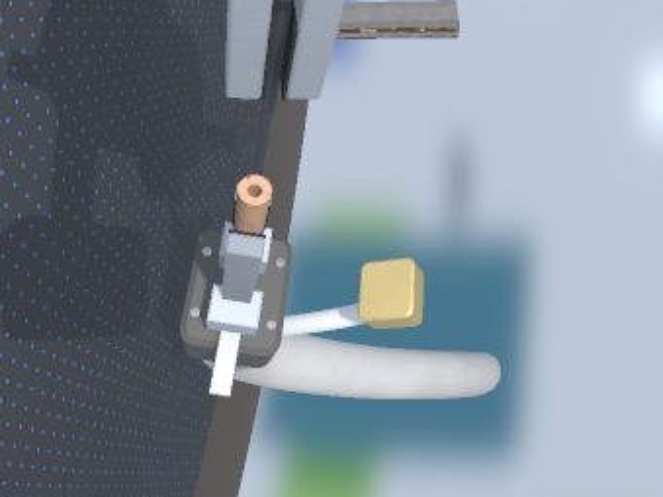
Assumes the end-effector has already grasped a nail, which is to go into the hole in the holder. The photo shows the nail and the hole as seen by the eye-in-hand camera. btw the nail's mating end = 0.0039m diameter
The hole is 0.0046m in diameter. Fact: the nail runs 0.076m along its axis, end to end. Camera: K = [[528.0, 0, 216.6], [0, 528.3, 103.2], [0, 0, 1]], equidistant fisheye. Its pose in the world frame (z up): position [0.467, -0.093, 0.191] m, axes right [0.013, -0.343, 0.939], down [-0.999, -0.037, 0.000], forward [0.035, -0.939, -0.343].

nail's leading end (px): (257, 173)
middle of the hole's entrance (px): (254, 189)
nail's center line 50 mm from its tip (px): (273, 67)
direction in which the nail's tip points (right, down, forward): [-0.01, 0.59, 0.80]
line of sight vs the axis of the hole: 28 deg
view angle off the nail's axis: 29 deg
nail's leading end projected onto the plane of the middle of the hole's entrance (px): (254, 189)

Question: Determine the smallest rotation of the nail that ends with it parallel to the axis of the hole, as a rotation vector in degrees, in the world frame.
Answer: [0, 0, 0]

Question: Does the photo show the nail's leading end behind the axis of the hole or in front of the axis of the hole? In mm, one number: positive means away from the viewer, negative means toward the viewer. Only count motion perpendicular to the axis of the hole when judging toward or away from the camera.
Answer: 0.0

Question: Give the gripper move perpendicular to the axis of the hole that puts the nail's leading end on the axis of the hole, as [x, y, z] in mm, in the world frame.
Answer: [0.0, 0.0, 0.0]

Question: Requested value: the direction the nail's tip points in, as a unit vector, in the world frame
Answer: [-0.57, -0.77, -0.28]
